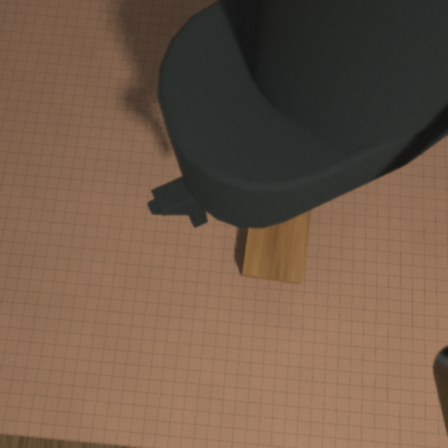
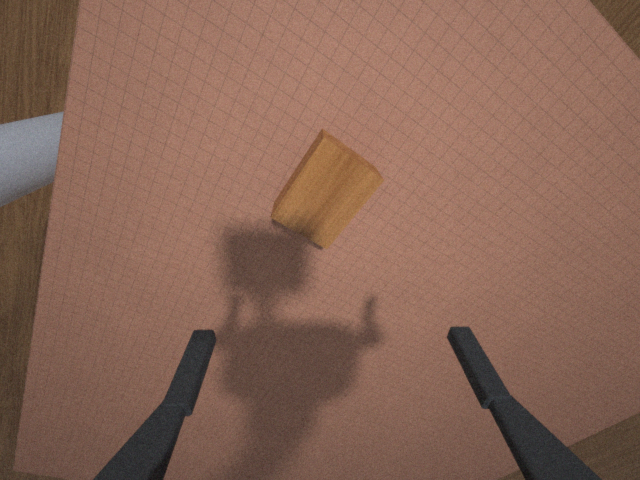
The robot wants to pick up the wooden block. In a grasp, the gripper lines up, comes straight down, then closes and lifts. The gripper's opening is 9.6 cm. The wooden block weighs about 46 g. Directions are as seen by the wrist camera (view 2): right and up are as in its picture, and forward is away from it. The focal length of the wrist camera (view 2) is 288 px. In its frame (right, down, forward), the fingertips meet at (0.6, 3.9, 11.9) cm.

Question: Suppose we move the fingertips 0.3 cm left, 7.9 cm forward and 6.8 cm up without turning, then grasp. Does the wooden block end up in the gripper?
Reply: Yes.

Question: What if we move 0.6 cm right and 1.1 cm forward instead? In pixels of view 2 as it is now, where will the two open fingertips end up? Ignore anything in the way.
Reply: (237, 326) and (449, 324)

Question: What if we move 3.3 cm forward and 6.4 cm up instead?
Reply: (238, 190) and (420, 191)
